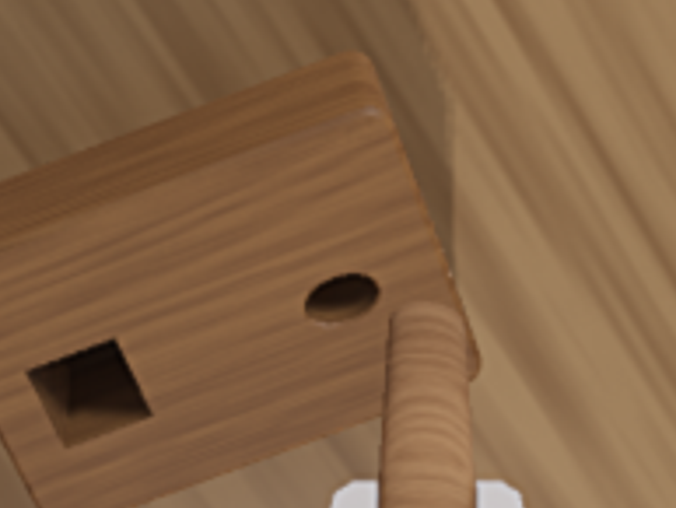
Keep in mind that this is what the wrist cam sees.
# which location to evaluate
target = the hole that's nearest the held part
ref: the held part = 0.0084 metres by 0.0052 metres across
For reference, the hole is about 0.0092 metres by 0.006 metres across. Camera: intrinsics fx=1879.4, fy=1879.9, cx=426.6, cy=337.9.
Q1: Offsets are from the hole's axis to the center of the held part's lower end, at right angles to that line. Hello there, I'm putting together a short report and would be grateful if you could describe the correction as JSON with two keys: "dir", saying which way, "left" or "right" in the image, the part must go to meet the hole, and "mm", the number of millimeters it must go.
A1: {"dir": "left", "mm": 9}
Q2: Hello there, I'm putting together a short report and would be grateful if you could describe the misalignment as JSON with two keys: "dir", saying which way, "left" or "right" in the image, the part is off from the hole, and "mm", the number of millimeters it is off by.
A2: {"dir": "right", "mm": 9}
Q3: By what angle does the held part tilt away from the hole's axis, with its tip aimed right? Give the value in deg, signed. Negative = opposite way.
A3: +5
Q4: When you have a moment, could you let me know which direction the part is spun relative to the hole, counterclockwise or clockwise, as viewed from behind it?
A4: Clockwise
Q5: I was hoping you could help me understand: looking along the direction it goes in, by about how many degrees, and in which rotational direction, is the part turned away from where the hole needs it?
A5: 27° clockwise
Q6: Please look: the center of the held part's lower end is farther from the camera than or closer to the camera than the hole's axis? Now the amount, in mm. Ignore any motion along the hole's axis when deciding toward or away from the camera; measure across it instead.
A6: 4 mm closer
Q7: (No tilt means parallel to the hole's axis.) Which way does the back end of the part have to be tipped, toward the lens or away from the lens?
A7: Away from the lens
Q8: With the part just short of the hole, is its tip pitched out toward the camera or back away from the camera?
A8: Back away from the camera
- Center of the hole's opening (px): [341, 299]
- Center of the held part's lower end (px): [427, 324]
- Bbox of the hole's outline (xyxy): [304, 274, 378, 324]
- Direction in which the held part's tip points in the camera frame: [0.00, -0.30, 0.95]
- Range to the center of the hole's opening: 22.6 cm
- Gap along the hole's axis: 20 mm
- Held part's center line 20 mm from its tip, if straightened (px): [453, 410]
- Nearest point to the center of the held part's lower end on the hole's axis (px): [358, 374]
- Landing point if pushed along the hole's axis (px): [405, 253]
